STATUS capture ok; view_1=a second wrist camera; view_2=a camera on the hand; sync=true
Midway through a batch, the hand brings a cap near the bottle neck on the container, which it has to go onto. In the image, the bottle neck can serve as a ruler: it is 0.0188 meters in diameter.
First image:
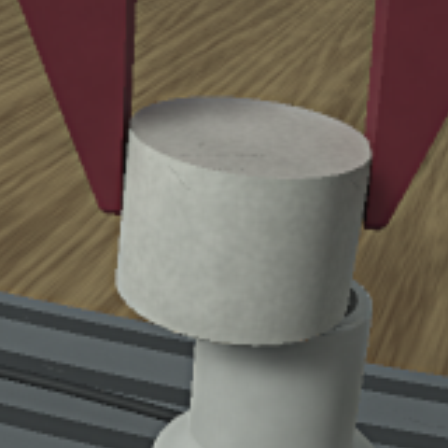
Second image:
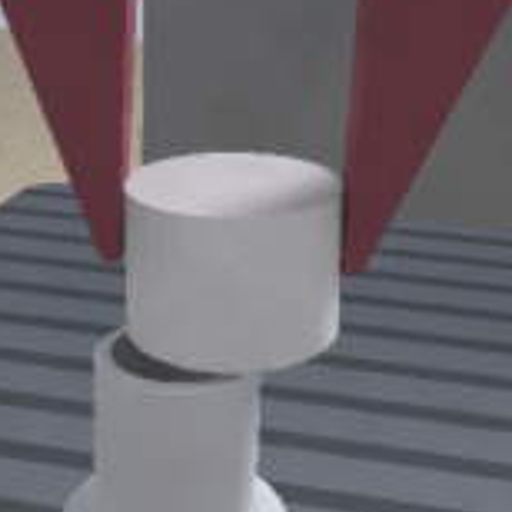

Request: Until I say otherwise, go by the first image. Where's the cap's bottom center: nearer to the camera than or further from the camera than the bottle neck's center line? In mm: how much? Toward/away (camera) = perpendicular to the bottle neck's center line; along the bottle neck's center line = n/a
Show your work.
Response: The first image: bottom at [231, 291], bottle neck at [287, 292]
The second image: bottom at [232, 326], bottle neck at [178, 350]
Let g be the gap along the axis, d the offset away from the first image's camera, and s the offset to the right in the first image
s ≈ -5.9 mm
In the first image it looks -0.5 mm out along the axis: 0.9 g + 0.43 d + 0.01 s = -0.5
In the second image it looks 2.8 mm out along the axis: 0.9 g - 0.44 d + 0.04 s = 2.8
Solving: g = 1.4 mm, d = -4.0 mm
Answer: Nearer, 4.0 mm
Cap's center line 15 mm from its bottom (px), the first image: [248, 157]
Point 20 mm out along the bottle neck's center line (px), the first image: [306, 117]
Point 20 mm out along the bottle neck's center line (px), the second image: [182, 182]
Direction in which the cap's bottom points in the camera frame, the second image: [-0.01, 0.96, 0.27]
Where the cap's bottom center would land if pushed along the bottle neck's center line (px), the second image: [232, 337]
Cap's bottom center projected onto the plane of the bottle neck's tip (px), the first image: [230, 303]
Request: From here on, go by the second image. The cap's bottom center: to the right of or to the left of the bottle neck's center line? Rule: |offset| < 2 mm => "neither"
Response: Right
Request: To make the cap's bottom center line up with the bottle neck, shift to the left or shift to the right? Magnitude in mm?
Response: Left, 6.1 mm
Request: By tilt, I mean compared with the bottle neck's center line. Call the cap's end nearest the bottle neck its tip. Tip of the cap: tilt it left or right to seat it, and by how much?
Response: Left by 2°
